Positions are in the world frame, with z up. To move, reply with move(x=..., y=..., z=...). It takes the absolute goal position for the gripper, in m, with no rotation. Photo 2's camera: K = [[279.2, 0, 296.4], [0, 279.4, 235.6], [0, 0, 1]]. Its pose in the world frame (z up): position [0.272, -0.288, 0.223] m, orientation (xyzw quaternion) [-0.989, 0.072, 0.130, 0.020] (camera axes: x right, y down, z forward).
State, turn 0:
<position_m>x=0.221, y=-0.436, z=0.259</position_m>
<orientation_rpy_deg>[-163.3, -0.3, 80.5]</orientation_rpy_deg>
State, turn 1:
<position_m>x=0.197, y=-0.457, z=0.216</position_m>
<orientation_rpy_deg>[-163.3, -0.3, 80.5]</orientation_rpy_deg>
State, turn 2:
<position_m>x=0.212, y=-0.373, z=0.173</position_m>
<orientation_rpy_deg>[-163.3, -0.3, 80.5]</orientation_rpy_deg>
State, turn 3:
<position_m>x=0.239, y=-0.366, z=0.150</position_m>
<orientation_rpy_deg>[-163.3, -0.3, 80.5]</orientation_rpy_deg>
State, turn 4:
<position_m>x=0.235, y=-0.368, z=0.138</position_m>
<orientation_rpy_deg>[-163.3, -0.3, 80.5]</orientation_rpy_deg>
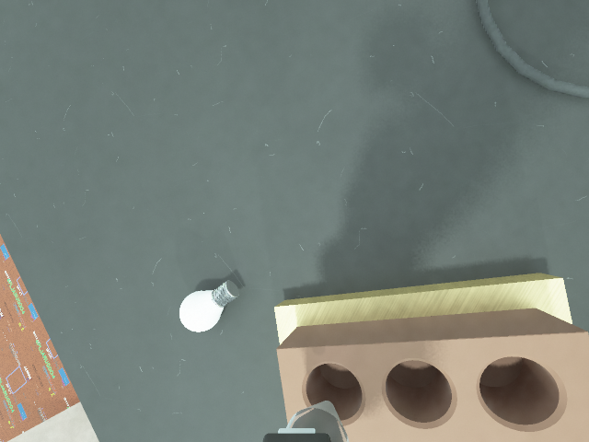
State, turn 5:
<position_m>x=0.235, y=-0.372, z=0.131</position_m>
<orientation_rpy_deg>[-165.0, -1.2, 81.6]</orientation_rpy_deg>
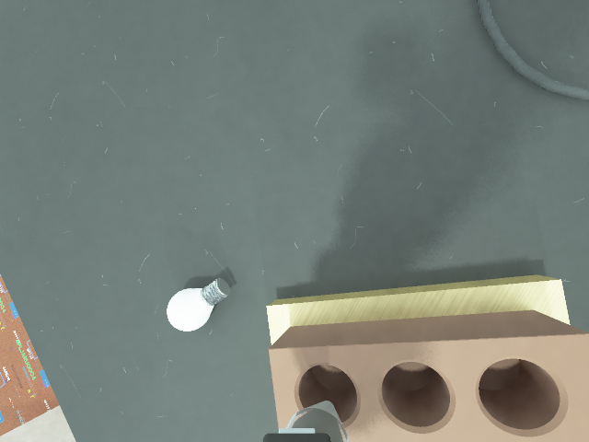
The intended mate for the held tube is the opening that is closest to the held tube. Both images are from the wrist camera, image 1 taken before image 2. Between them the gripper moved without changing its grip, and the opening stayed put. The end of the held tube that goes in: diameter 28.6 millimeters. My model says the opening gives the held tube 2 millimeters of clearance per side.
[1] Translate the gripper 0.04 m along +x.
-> move(x=0.275, y=-0.372, z=0.131)
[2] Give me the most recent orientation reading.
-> [-165.0, -1.2, 81.6]
